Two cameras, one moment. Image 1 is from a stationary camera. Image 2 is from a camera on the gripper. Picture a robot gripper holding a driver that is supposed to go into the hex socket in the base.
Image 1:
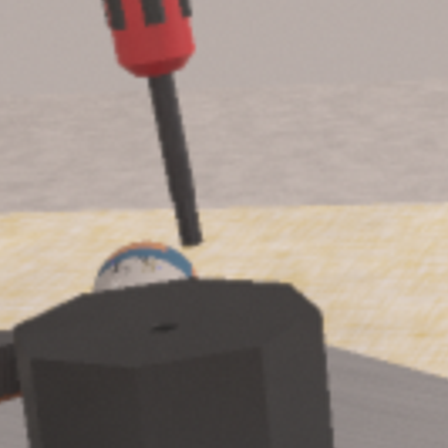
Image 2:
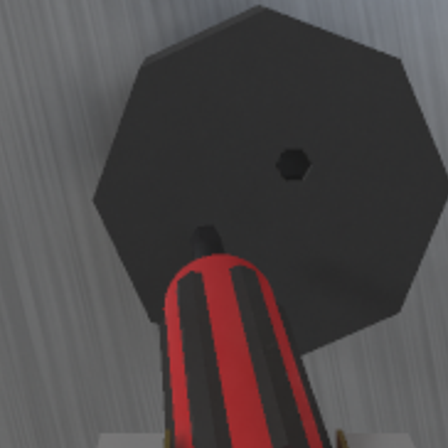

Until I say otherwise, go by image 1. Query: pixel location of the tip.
x=192, y=244
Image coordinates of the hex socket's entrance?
x=163, y=327
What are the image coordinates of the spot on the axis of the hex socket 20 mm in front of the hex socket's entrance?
x=151, y=229
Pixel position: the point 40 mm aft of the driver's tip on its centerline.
x=155, y=50
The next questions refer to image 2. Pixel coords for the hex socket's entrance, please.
x=293, y=165
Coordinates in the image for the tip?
x=205, y=238
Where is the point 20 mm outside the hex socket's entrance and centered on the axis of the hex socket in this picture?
x=302, y=181
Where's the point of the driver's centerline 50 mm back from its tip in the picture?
x=224, y=333
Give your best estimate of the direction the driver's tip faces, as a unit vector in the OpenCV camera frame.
[-0.04, -0.33, 0.94]
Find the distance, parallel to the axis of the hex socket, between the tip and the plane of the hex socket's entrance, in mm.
11.9 mm
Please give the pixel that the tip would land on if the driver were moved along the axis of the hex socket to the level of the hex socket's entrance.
x=204, y=226
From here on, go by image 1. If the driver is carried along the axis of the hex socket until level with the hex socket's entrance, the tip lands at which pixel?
x=198, y=300
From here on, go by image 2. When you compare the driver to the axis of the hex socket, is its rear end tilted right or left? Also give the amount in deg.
Right, 2 deg
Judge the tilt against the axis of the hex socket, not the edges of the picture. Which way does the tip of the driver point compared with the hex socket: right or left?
Left
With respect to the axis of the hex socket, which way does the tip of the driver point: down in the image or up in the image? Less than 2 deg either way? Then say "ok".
Up
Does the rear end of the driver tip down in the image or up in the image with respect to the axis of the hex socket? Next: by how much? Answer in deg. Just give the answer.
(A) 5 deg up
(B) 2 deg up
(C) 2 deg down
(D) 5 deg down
D
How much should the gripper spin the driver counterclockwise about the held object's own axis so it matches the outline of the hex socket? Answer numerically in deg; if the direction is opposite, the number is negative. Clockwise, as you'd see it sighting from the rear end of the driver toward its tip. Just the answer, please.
2
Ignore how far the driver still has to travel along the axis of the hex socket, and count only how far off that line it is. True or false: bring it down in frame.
False
